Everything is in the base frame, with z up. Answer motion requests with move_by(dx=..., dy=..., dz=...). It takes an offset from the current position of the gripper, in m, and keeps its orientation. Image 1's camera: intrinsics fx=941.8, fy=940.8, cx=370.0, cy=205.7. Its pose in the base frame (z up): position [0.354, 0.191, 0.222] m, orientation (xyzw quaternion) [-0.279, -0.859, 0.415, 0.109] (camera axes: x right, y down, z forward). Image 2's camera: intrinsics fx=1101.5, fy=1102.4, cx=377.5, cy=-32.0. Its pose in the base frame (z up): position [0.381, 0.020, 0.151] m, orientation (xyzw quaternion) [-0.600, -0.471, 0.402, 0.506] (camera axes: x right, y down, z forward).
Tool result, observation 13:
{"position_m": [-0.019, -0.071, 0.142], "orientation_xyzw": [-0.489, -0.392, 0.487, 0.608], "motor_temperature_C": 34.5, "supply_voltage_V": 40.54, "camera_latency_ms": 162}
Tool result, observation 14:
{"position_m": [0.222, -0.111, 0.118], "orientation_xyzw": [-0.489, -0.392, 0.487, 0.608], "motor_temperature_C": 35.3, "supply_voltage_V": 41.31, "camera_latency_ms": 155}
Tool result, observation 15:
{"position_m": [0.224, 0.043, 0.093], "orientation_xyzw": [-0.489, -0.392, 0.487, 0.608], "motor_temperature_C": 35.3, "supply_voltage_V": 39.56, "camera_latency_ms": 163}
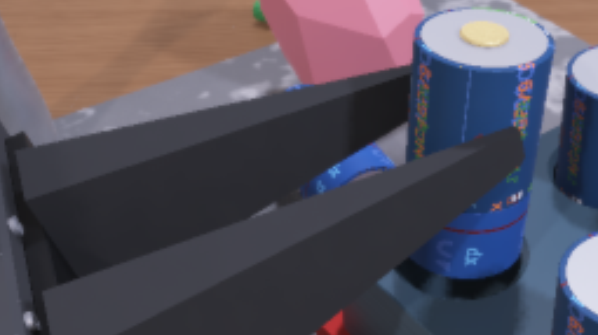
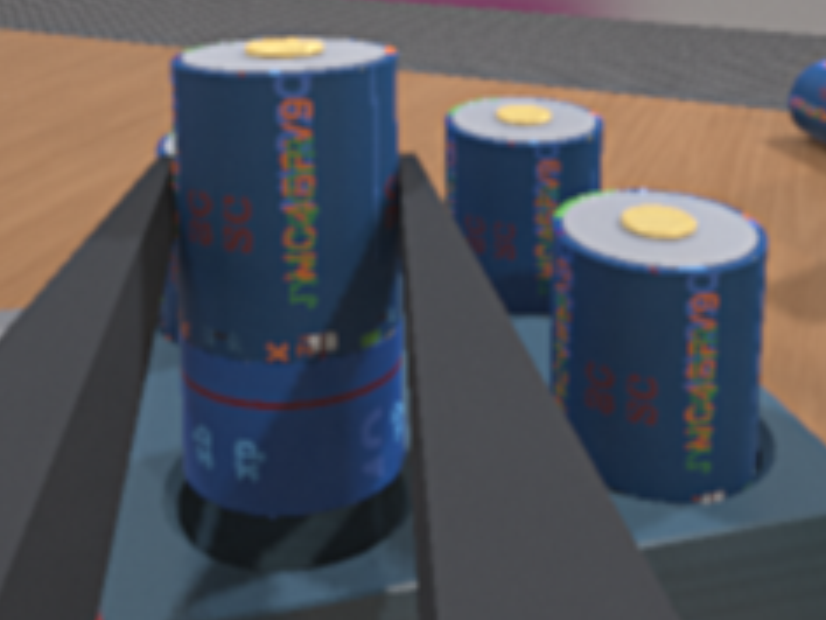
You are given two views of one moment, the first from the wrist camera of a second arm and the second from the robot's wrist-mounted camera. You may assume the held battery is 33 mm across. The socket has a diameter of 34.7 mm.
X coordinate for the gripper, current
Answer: 0.224 m

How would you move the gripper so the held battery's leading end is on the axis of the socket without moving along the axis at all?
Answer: move_by(dx=0.000, dy=-0.001, dz=0.000)
